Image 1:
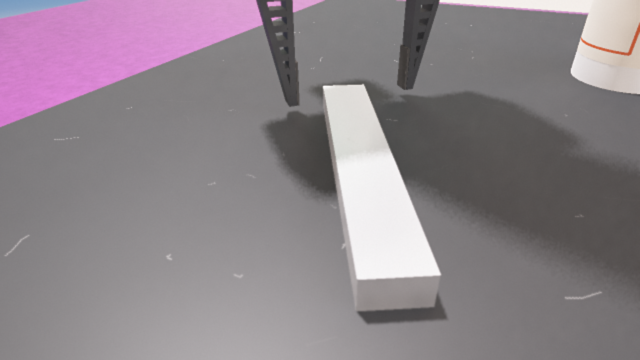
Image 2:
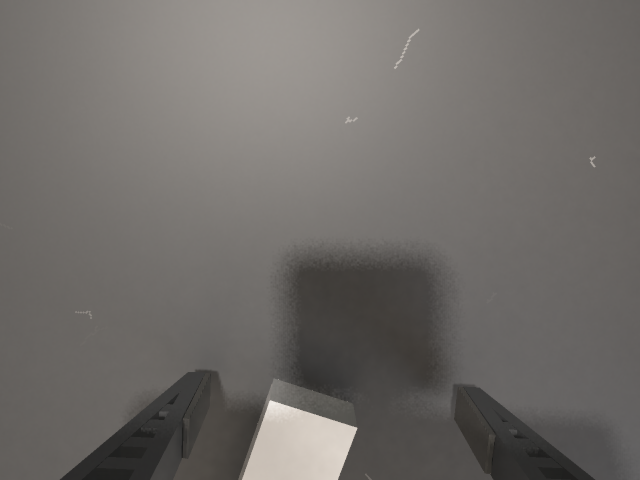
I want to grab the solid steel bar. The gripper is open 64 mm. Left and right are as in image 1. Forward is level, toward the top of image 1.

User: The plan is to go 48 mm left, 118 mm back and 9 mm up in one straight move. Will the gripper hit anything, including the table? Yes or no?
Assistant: Yes
